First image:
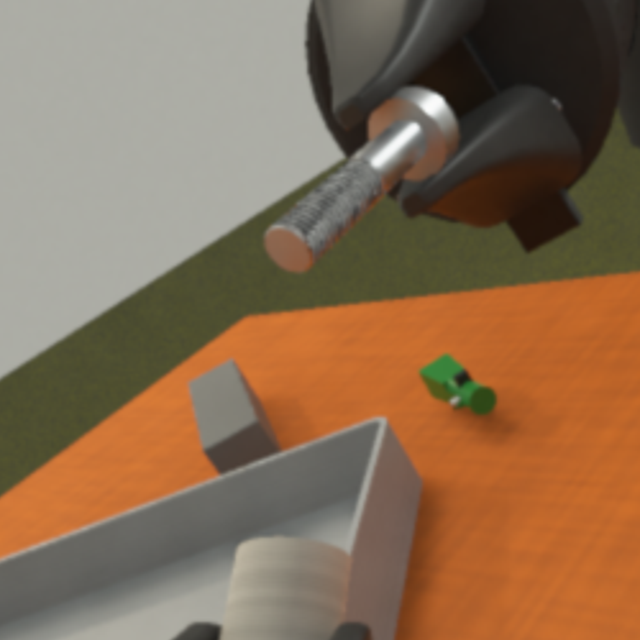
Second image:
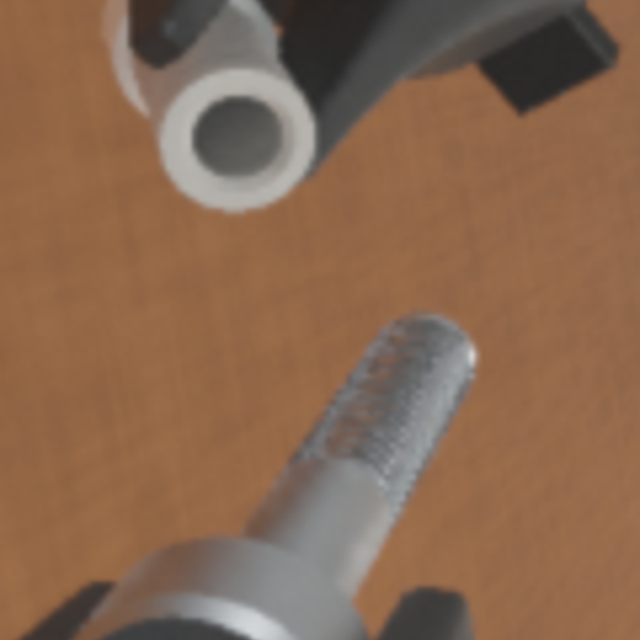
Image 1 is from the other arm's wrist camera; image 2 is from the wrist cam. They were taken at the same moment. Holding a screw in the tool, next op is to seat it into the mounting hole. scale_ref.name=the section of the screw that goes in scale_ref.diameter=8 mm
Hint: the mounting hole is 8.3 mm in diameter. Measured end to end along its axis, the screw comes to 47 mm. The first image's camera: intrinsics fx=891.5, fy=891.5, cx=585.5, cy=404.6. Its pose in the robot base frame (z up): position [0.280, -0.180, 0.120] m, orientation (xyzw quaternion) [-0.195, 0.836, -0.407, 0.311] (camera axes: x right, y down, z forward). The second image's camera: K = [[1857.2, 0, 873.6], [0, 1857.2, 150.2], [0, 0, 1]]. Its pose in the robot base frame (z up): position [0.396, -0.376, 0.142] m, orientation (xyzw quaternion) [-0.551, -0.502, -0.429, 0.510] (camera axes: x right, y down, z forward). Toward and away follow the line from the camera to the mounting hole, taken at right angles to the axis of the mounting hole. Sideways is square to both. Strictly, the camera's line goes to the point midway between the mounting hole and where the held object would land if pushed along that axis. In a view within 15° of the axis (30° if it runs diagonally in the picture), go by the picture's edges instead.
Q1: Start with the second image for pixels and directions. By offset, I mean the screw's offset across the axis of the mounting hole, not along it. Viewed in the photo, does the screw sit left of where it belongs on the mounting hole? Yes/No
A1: No
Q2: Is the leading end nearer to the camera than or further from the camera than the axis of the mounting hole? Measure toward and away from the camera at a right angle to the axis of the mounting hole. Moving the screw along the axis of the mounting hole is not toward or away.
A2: further
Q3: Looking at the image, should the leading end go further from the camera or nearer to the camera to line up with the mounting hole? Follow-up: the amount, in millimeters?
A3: 6.2 mm nearer
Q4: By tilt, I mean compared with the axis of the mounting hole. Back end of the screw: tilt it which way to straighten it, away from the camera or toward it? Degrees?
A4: Away from the camera, 11.7°
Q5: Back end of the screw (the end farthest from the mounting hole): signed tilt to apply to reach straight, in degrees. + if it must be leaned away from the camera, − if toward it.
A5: 11.7°
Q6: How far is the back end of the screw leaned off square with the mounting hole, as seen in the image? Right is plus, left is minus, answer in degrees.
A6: -24.7°
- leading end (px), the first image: (287, 250)
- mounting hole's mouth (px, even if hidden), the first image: (295, 555)
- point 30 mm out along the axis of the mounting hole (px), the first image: (328, 351)
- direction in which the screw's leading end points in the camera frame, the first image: [-0.29, 0.62, -0.73]
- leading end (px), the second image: (425, 358)
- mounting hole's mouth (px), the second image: (239, 140)
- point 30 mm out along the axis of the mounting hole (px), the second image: (293, 251)
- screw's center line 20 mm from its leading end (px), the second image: (346, 485)
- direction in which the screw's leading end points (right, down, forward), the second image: [0.03, -0.30, 0.95]
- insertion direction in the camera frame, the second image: [-0.43, -0.30, 0.85]
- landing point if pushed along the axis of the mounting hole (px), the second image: (317, 171)
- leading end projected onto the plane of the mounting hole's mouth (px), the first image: (228, 547)
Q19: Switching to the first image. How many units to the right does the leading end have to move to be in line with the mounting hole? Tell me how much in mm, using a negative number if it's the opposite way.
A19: 7.9
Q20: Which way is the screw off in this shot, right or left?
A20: It's off to the left.
